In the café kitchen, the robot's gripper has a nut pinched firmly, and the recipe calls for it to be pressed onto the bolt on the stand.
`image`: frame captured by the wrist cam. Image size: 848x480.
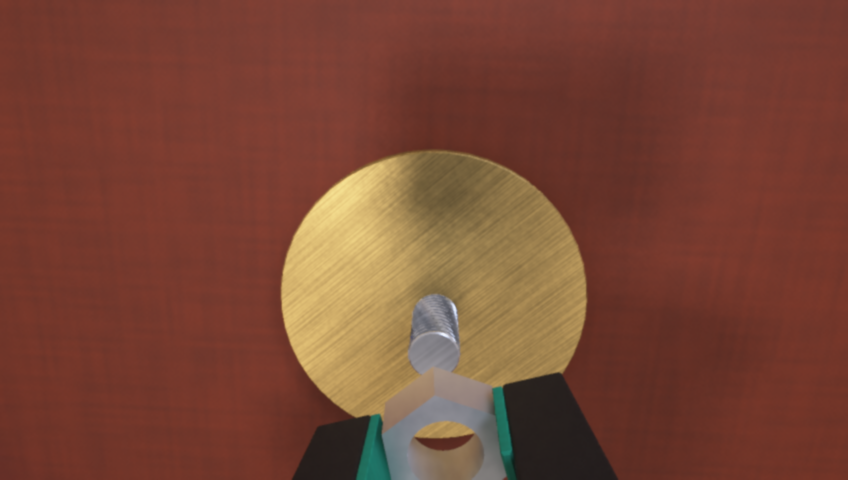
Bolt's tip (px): (434, 356)
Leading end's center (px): (443, 420)
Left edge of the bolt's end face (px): (408, 355)
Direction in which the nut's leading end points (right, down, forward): [0.00, -0.26, 0.97]
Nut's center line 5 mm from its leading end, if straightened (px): (443, 440)
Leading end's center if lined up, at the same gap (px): (432, 422)
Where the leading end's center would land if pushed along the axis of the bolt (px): (443, 354)
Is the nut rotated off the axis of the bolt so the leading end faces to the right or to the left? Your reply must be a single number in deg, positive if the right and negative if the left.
-1.9
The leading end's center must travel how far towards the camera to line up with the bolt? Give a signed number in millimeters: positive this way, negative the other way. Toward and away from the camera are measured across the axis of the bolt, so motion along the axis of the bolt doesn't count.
0
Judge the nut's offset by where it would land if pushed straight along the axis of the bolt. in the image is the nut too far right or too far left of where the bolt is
too far right
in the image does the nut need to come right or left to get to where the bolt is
left
